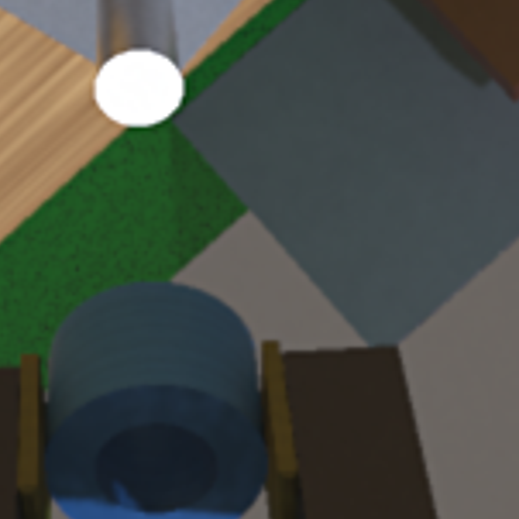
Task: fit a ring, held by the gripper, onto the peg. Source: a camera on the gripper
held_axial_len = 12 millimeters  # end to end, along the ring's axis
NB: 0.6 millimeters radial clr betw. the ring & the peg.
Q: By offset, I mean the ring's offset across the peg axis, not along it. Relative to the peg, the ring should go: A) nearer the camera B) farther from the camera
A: A
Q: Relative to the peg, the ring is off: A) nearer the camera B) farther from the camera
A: B
